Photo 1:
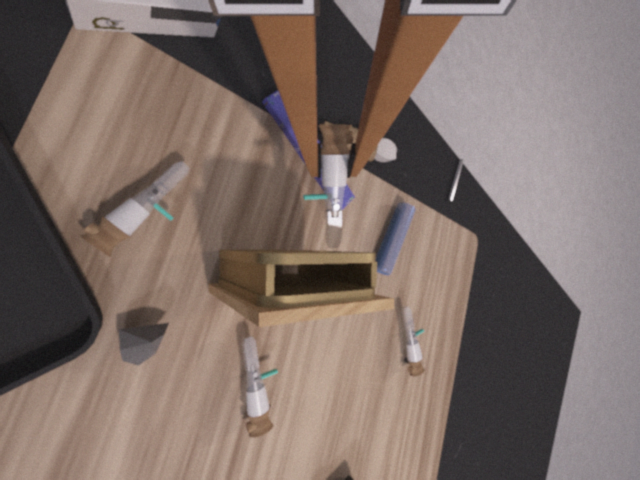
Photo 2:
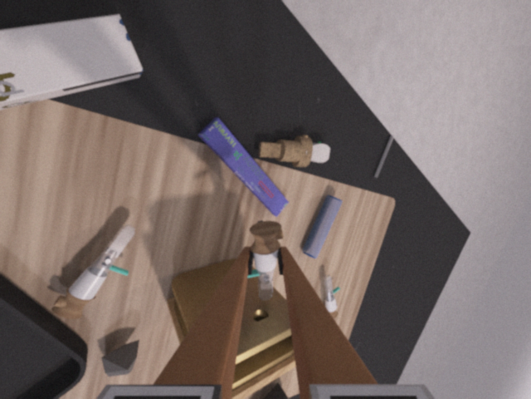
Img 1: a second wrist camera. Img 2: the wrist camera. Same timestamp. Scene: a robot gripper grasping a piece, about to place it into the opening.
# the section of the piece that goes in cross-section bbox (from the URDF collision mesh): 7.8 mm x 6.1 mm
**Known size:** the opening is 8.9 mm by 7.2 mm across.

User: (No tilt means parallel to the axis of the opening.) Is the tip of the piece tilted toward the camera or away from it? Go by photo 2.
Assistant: away
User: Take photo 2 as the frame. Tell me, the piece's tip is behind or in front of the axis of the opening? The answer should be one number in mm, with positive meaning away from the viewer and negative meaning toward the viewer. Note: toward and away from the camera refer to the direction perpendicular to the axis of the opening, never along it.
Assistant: 12
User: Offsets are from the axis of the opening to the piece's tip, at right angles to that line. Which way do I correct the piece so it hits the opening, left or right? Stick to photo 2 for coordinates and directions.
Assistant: left
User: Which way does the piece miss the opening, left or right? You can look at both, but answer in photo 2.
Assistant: right
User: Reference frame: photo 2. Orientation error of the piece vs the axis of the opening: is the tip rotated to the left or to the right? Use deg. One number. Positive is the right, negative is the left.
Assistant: 0.7
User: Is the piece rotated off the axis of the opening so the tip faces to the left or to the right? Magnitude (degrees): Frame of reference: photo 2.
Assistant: 0.7 degrees right
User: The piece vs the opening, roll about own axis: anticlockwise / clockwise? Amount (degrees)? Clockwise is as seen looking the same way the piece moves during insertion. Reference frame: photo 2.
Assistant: 17.5 degrees clockwise
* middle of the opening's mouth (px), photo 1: (328, 251)
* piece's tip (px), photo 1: (333, 247)
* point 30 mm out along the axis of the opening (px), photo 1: (329, 185)
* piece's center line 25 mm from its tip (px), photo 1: (334, 196)
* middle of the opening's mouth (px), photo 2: (260, 315)
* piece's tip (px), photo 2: (265, 297)
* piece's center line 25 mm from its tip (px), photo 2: (265, 271)
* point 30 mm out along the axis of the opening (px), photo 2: (261, 267)
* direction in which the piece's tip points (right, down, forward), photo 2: [0.00, 0.80, 0.60]
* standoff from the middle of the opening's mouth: 2 mm
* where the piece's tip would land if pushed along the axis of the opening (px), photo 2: (265, 300)
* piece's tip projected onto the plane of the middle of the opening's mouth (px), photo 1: (333, 251)
